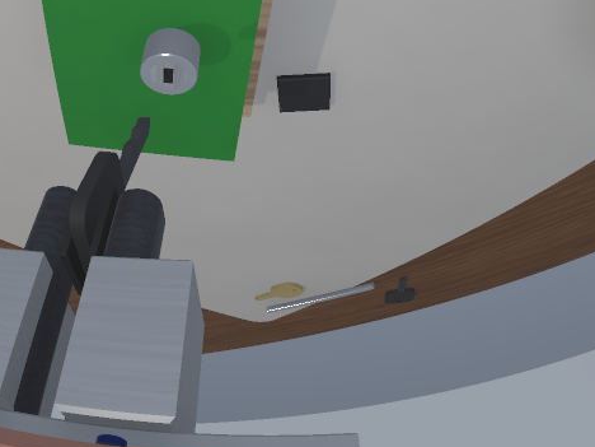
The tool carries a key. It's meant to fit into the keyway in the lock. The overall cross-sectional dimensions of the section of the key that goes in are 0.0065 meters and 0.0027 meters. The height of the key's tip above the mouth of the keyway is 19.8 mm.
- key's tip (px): [145, 119]
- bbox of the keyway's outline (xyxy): [163, 67, 173, 83]
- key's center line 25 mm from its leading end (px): [122, 171]
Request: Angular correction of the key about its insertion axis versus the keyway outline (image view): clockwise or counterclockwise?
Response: clockwise
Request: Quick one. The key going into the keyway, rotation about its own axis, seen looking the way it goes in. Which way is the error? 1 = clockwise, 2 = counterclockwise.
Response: 2
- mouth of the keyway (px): [168, 75]
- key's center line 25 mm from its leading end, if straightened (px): [133, 188]
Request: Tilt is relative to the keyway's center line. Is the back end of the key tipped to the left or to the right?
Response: left
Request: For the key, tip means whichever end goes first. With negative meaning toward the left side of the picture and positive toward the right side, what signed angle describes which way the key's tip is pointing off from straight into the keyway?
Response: +9°
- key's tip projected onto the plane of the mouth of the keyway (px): [154, 73]
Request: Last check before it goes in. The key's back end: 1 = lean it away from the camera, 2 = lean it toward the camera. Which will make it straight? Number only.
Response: 1
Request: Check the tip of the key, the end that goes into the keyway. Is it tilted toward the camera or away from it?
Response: Away from it
